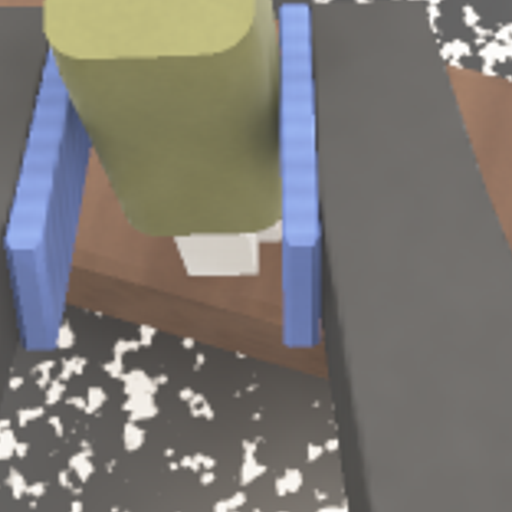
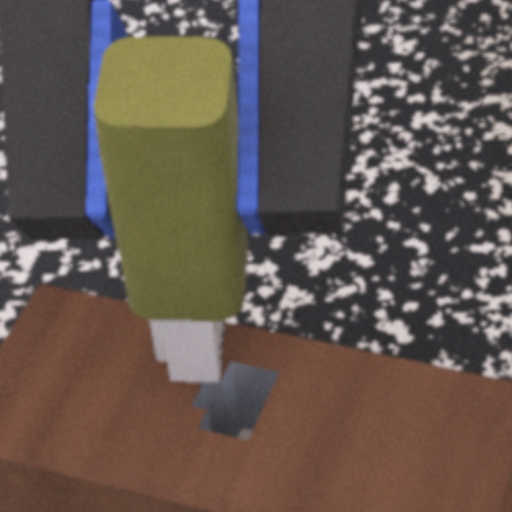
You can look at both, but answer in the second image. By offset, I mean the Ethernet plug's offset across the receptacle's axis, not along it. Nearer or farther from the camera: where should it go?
nearer
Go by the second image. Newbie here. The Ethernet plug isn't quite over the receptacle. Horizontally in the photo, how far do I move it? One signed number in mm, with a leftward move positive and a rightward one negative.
-4.1 mm
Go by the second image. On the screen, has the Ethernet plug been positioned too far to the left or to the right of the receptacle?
It has been positioned too far to the left.
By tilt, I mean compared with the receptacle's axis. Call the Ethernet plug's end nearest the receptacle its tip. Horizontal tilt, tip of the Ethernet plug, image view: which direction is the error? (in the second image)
Left
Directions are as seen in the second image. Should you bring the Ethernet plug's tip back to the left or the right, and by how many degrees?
The right, 2°
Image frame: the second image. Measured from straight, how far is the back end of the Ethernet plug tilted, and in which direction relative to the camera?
6°, toward the camera
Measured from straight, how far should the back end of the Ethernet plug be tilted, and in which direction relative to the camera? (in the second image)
6°, away from the camera
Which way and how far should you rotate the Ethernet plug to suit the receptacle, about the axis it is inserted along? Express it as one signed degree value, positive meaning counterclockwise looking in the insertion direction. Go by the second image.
-16°
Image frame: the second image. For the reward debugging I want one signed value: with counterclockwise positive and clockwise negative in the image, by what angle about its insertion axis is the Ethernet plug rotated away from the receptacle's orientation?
16°
